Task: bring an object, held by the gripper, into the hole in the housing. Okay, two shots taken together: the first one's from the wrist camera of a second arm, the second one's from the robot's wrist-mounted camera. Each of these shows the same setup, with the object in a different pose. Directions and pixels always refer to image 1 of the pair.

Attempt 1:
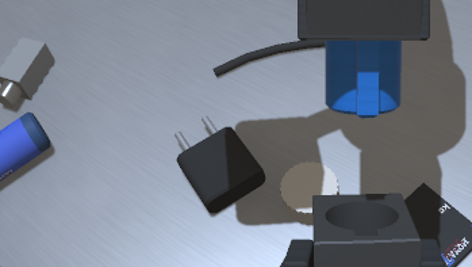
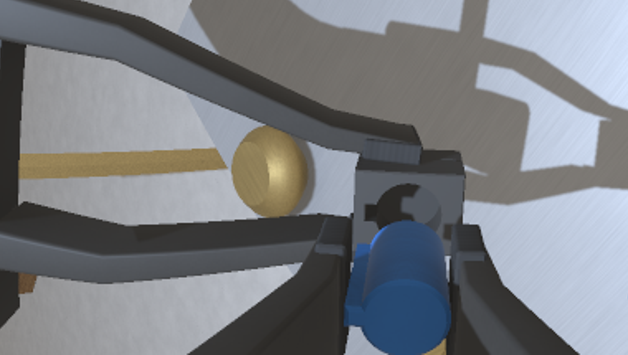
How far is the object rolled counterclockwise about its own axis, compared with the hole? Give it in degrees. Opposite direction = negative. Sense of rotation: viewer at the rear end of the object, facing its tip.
0.0
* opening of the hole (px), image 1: (362, 215)

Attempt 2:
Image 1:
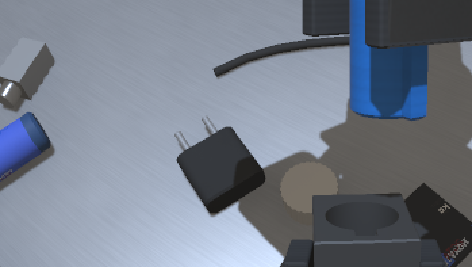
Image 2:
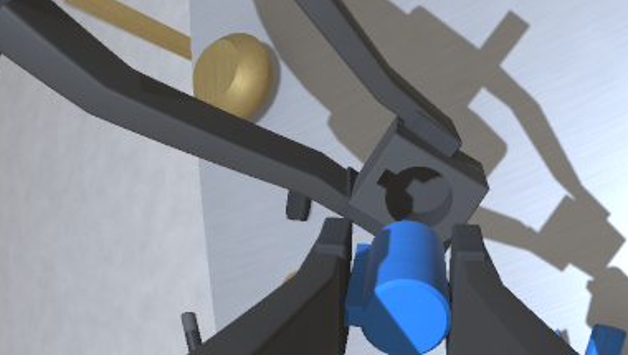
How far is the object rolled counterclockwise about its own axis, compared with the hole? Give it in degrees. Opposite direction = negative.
29.4
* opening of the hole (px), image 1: (362, 215)

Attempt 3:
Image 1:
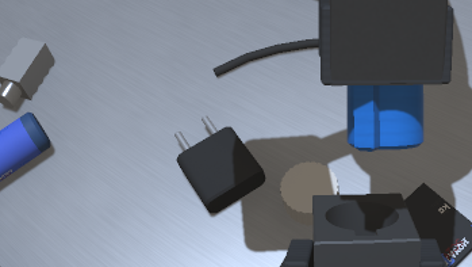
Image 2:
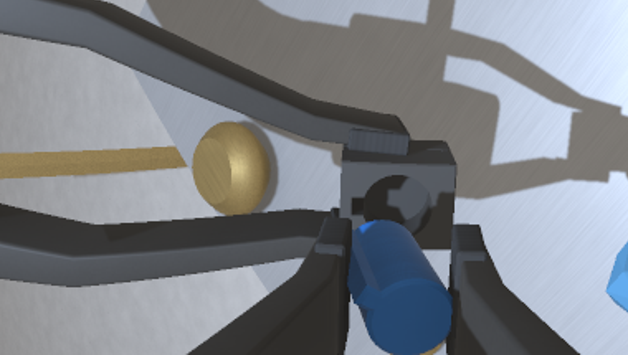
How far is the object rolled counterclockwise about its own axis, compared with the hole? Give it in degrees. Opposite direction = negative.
-30.3
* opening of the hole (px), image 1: (362, 215)

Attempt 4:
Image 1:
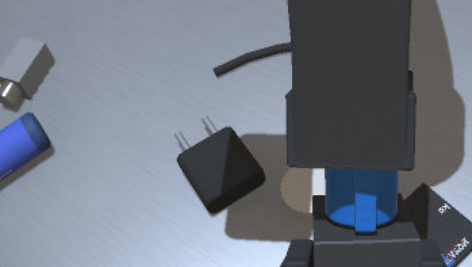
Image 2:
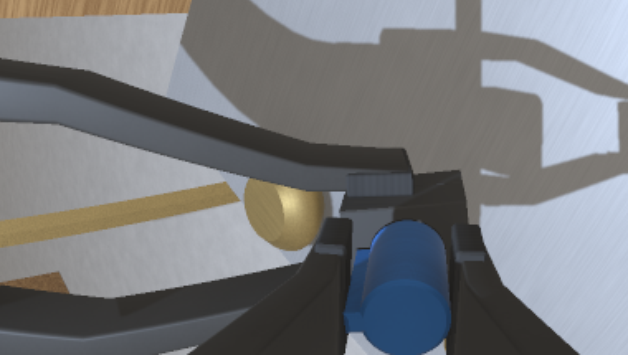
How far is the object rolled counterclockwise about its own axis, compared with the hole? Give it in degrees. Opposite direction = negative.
0.0
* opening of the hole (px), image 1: (362, 215)

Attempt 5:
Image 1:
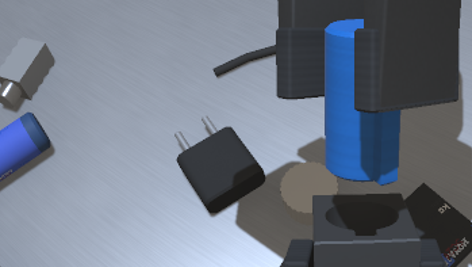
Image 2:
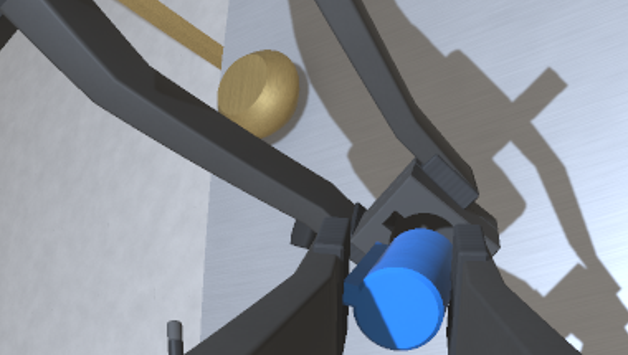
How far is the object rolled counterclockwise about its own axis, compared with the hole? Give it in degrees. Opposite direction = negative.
26.3
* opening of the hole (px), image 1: (362, 215)
